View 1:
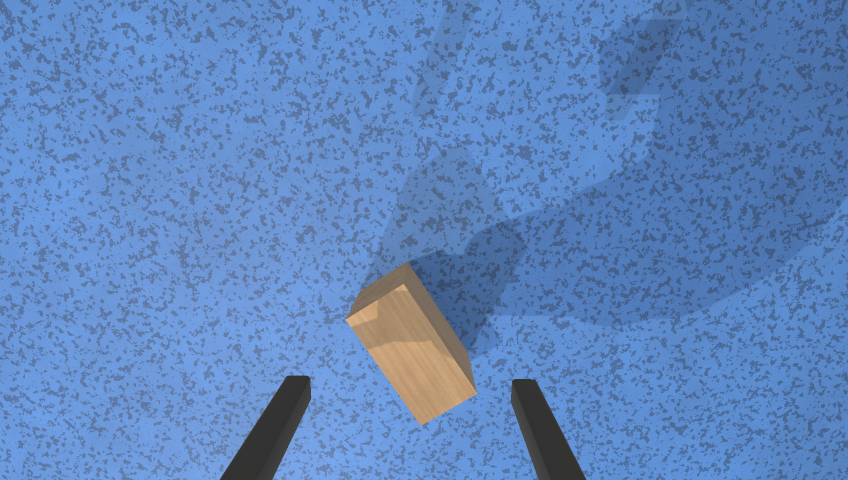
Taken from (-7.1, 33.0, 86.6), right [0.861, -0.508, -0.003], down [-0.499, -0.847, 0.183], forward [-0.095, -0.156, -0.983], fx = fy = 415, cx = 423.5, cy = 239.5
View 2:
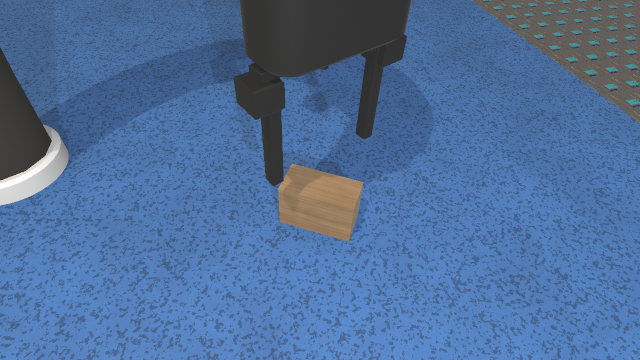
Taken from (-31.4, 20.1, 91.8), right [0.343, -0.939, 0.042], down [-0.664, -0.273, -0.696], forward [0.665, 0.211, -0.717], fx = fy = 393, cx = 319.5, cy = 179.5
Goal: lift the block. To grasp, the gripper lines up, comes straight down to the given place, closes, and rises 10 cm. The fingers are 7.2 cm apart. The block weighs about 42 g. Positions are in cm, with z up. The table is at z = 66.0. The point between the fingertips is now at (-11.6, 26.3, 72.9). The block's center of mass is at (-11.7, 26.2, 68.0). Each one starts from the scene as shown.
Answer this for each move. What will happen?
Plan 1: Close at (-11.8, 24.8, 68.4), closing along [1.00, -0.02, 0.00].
It's held firmly, and lifts cleanly.
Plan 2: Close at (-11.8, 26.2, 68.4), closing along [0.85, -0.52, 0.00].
It's held firmly, and lifts cleanly.
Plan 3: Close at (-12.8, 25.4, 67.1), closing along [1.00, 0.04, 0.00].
It's held firmly, and lifts cleanly.
